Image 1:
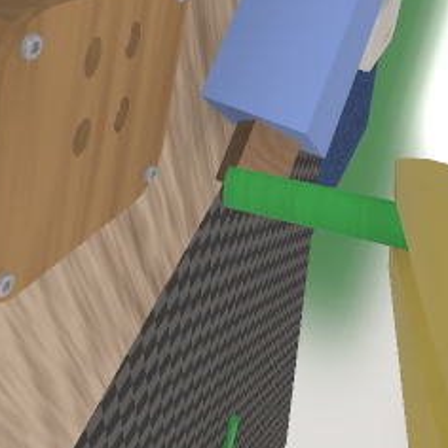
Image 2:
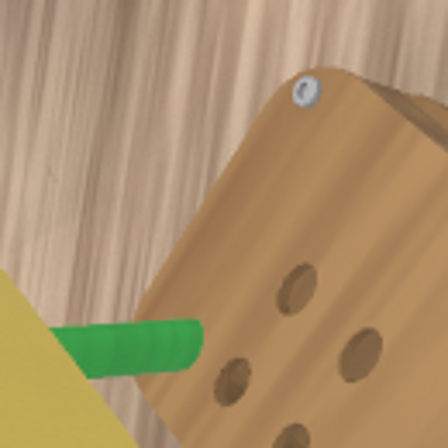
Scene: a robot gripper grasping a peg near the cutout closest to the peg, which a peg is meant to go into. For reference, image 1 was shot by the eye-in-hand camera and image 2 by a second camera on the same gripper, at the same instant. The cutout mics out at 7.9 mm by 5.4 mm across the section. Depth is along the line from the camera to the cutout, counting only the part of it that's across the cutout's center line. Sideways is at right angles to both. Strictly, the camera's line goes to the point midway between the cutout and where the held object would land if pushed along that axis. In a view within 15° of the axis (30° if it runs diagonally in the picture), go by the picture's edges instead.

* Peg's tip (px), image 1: (229, 186)
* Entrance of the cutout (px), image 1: (82, 137)
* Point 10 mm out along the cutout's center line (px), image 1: (127, 156)
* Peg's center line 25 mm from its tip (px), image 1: (373, 219)
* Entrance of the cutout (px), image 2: (359, 355)
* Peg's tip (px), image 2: (187, 344)
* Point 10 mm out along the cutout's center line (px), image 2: (309, 349)
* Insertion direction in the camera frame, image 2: [0.79, 0.07, 0.61]
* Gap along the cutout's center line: 30 mm
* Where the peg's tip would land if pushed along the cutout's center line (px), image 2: (348, 364)
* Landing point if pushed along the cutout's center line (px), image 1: (85, 127)
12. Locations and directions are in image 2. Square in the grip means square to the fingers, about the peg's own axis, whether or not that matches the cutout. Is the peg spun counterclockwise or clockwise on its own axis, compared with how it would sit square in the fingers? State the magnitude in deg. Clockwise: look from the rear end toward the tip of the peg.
Clockwise, 4°
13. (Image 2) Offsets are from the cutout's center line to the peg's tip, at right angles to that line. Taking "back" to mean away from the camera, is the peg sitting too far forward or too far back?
too far back
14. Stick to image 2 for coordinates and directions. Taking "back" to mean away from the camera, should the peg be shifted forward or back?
forward
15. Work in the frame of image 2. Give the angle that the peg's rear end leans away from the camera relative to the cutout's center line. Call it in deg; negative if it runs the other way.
6
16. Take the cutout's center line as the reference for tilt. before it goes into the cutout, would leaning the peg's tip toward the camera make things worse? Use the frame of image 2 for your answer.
yes
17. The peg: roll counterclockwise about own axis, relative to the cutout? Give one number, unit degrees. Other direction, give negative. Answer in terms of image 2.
-4
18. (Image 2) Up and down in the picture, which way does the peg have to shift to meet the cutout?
Up
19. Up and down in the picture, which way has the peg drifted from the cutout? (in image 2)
Down
